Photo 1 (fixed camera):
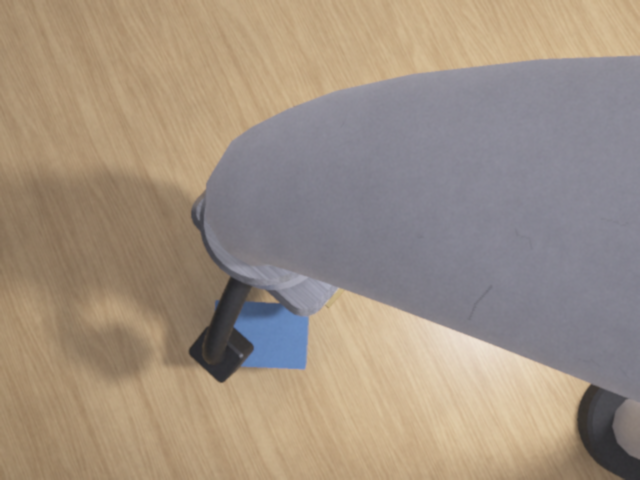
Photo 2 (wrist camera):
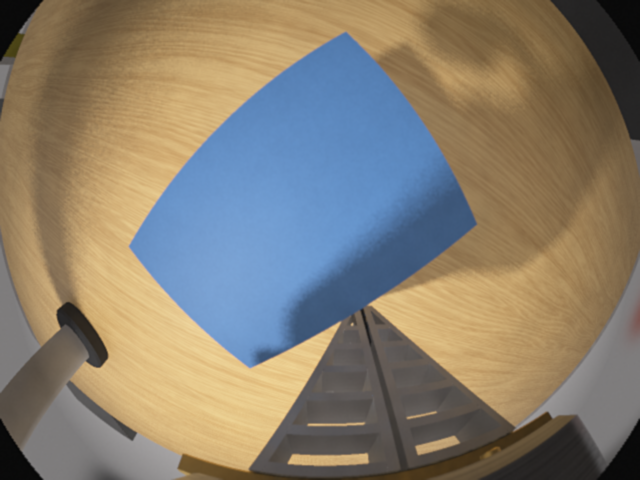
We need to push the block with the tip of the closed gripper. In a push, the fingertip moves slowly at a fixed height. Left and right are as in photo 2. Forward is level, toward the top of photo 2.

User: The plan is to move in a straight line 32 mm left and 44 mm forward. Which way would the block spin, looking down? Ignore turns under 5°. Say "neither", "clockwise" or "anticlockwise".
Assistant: clockwise

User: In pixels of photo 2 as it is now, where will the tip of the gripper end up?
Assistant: (294, 228)

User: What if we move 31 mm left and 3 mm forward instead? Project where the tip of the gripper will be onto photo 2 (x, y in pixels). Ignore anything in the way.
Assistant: (300, 306)

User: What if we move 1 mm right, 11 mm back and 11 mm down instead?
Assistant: (358, 315)

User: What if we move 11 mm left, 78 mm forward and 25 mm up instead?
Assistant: (351, 144)

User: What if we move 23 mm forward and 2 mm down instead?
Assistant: (363, 271)
